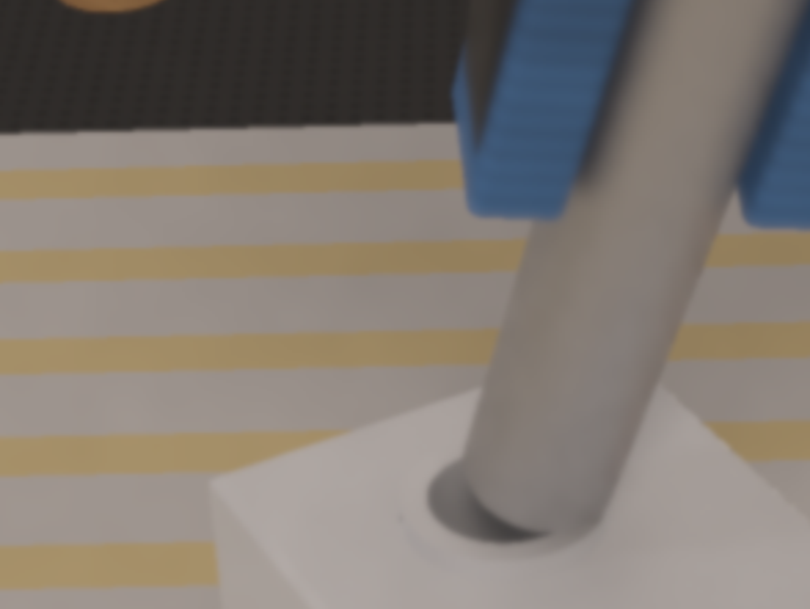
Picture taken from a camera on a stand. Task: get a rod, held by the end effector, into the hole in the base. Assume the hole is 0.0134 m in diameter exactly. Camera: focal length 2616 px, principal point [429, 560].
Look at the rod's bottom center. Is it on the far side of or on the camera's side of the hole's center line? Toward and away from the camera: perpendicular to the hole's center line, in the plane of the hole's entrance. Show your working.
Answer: Bottom at [536, 478], hole at [504, 495]
Gap along the axis ≈ 3.0 mm
Pushed straight in, it lands at [536, 506]
Its miss has a component of 11.4 px towards the camera
Scale that way ≈ 7.13 px/mm
Offset = 11.4 / 7.13 = 1.6 mm
So: camera's side
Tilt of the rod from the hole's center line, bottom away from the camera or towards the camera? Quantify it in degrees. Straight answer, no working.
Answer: away, 18°
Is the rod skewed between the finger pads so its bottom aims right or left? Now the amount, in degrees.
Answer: 0°
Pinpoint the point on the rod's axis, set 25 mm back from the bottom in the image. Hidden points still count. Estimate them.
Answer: [600, 294]
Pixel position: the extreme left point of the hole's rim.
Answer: [426, 496]
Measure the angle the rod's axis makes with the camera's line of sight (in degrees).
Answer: 36°
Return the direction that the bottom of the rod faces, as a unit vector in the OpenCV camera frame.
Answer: [-0.16, 0.53, 0.83]
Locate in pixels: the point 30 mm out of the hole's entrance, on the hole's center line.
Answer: [498, 190]
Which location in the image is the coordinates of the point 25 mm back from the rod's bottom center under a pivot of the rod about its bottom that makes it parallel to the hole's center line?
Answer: [533, 222]
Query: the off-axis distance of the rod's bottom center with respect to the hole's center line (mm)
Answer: 3.2 mm
